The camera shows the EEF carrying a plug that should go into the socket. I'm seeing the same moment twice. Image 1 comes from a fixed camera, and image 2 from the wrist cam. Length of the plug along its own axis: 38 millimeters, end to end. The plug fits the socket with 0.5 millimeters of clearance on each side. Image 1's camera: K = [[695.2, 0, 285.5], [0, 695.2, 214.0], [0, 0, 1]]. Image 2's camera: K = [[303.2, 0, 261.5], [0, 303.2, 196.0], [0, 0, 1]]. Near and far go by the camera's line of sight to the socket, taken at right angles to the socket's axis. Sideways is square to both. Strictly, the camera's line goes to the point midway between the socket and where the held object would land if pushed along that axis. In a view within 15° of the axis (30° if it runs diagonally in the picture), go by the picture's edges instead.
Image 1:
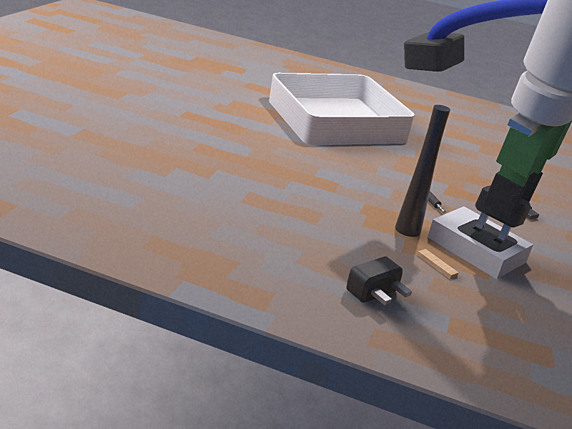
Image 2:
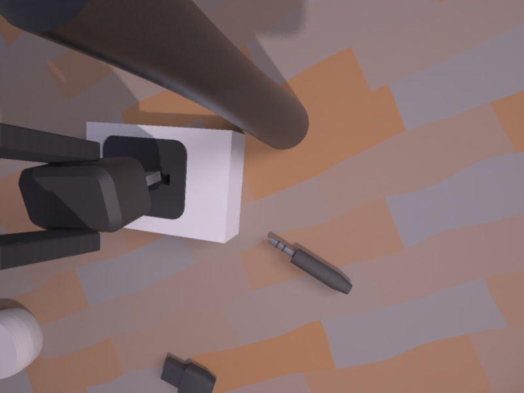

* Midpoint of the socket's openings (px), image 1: (487, 235)
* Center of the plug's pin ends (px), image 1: (490, 233)
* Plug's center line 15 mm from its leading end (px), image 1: (497, 218)
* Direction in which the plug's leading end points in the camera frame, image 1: [-0.30, 0.88, 0.36]
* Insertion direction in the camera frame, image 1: [-0.15, 0.86, 0.50]
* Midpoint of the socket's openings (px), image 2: (141, 177)
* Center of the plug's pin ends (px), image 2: (134, 176)
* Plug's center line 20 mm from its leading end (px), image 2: (101, 188)
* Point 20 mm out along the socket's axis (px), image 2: (110, 179)
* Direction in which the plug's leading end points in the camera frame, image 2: [0.26, -0.30, 0.92]
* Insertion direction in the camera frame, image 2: [0.25, -0.10, 0.96]
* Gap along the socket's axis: 3 mm
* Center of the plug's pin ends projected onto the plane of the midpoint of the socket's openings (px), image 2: (138, 175)
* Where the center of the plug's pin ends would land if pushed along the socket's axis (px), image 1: (489, 236)
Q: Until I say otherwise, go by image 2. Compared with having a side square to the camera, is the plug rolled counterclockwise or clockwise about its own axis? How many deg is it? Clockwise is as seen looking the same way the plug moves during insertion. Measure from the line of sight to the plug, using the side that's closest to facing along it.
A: 16° clockwise
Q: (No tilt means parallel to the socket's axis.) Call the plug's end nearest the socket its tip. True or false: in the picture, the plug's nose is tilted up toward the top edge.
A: True
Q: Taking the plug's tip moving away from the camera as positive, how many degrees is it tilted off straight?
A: -2°
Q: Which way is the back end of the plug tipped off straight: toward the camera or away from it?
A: The back end is tipped away from the camera.
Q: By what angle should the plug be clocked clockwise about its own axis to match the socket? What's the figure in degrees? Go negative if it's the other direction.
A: 7
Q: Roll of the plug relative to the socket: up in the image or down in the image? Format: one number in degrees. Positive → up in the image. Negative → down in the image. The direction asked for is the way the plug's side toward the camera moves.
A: 7
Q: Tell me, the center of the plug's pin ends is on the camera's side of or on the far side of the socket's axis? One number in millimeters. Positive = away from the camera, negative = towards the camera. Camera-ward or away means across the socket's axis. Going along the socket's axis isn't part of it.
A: 2
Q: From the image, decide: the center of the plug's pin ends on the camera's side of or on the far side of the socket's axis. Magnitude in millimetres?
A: 2 mm to the far side
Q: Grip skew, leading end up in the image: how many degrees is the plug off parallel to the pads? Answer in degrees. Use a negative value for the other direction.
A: 18
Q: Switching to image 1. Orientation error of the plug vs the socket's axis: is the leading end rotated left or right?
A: Left
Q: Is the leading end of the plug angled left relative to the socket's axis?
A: Yes
